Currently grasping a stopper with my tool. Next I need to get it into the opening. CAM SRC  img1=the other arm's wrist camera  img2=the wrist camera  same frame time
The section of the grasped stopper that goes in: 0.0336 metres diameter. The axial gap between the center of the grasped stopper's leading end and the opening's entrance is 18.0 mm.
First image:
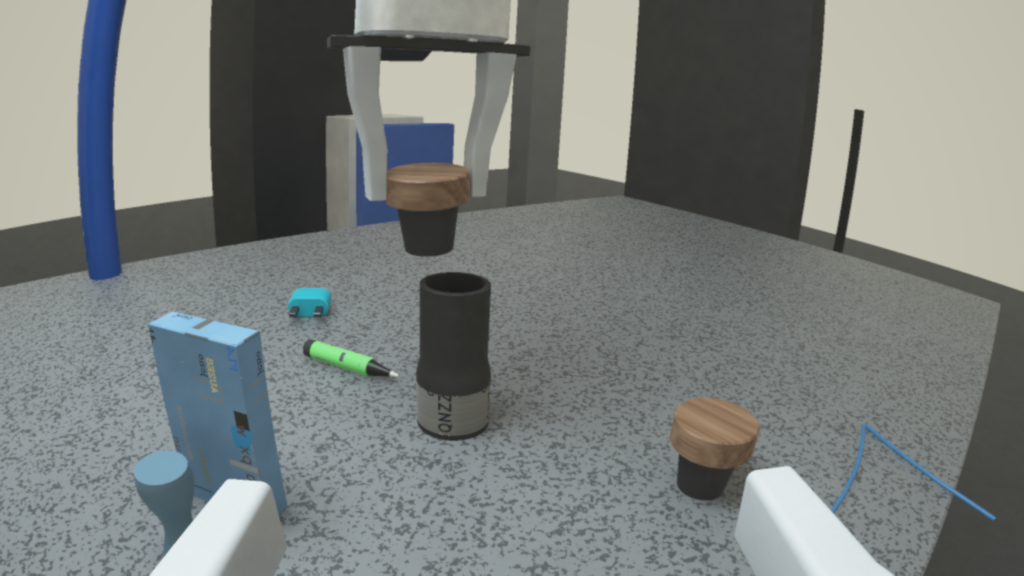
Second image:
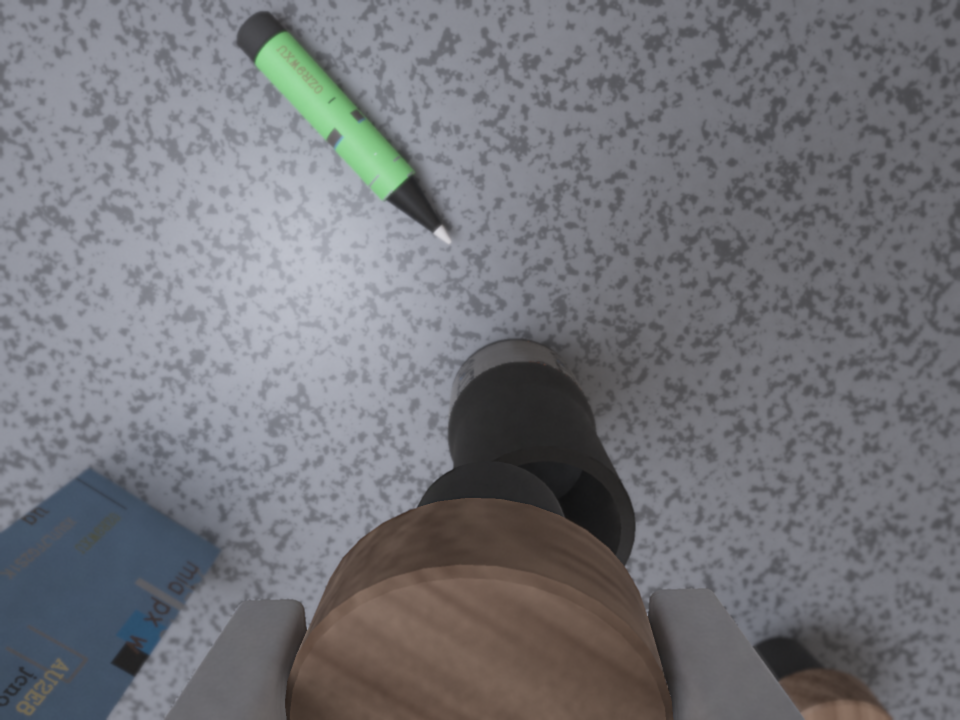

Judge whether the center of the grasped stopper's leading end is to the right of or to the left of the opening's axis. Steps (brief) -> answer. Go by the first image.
Leading end at (429, 248), opening at (455, 282)
Gap along the axis ≈ 18.0 mm
Pushed straight in, it lands at (428, 278)
Its miss has a component of 26.5 px left
Scale that way ≈ 1.75 px/mm
Offset = 26.5 / 1.75 = 15.1 mm
Answer: Left

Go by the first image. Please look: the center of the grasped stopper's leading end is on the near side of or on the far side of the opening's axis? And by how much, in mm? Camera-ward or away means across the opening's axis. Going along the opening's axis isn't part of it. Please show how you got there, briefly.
The first image: leading end at (429, 248), opening at (455, 282)
The second image: leading end at (489, 528), opening at (543, 533)
Let g be the gap along the axis, d the offset away from the first image's camera, and s the offset to the right in the first image
s ≈ -15.2 mm
In the first image it looks 19.3 mm out along the axis: 0.95 g + 0.32 d + 0.01 s = 19.3
In the second image it looks -2.9 mm out along the axis: 0.51 g - 0.75 d + 0.43 s = -2.9
Solving: g = 18.0 mm, d = 7.4 mm
Answer: 7.4 mm to the far side

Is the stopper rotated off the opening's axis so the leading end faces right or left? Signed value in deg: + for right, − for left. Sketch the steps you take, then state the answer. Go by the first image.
Leading end at (429, 248)
30 mm back along its center line: (427, 196)
If it were straight, that would be at (430, 196)
The difference has a component of 2.5 px left
At about 1.81 px/mm, that's 2.5 / 1.81 = 1.4 mm
Its rear end leans asin(1.4 / 30) = 3° that way, so its leading end points right
Answer: 3

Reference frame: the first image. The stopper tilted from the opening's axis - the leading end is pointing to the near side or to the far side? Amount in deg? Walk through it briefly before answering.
If it were straight, the stopper would be seen about 74° from end-on
It's seen about 70° from end-on
Its rear end leans 74 - 70 = 4° to the near side, so its leading end points to the far side
Answer: 4° to the far side
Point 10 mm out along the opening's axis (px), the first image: (455, 265)
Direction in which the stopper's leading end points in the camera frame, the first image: [-0.02, 0.91, 0.40]
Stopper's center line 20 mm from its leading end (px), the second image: (484, 599)
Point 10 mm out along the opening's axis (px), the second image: (548, 559)
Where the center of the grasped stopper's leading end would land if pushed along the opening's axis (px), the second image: (486, 485)

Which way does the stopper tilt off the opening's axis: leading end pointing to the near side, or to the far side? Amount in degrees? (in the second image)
3° to the near side

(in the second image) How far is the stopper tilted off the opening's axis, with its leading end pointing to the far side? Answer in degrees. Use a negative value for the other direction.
-3
